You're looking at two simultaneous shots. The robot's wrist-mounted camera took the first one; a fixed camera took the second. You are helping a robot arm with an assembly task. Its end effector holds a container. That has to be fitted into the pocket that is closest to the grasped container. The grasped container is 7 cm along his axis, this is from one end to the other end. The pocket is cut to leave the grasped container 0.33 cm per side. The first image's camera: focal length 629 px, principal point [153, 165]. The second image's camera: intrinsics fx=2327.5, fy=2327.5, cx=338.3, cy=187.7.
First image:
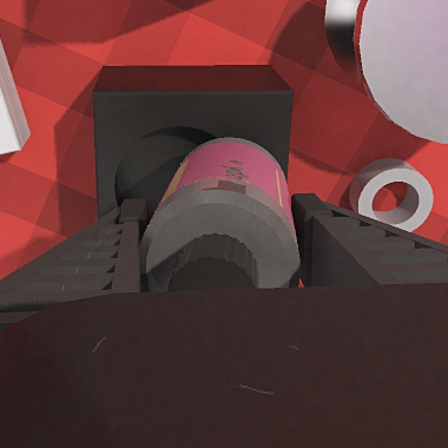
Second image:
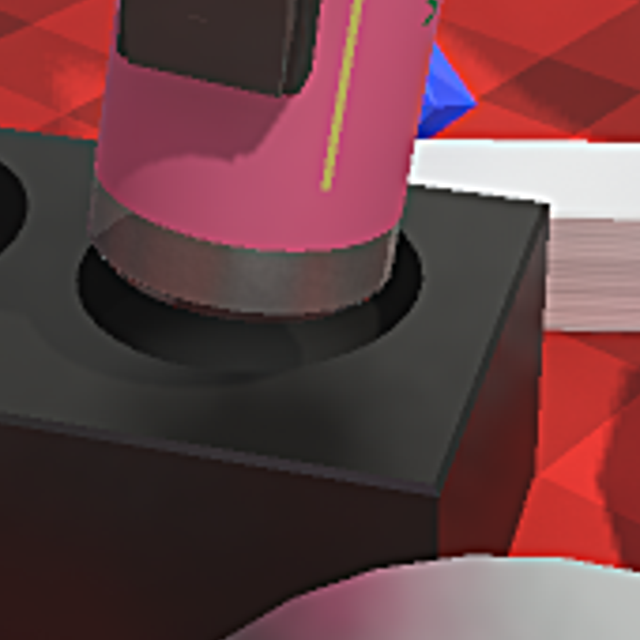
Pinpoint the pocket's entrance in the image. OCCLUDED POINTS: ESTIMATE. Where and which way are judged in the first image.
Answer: [178, 187]

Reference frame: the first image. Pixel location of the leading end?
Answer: [229, 191]

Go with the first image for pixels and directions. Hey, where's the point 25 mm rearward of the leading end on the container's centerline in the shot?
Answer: [225, 218]

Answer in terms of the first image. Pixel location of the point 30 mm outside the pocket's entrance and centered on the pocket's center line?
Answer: [182, 232]

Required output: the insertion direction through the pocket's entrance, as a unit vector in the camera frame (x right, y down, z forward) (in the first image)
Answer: [0.00, -0.34, 0.94]

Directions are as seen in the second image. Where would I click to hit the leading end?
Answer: [237, 259]

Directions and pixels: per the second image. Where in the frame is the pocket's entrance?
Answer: [250, 272]

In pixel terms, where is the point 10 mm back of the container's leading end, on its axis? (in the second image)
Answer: [251, 170]

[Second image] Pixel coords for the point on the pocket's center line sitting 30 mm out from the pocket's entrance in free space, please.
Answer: [244, 25]

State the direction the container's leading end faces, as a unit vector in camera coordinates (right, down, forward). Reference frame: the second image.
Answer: [-0.16, 0.91, 0.39]

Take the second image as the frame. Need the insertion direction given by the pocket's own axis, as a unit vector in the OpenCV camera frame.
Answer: [0.00, 0.86, 0.50]

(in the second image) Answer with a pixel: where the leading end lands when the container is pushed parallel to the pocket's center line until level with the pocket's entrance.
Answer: [239, 345]

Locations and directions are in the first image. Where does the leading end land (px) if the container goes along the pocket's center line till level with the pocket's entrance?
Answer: [225, 177]

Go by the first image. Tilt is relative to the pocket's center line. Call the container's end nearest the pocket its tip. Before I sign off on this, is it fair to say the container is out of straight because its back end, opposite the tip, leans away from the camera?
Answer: No

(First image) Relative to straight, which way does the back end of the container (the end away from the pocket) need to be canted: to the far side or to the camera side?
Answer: Far side

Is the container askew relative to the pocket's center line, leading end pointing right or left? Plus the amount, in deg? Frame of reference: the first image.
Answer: 7.4° right

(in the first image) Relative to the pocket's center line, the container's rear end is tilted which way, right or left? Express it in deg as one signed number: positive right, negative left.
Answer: -7.4
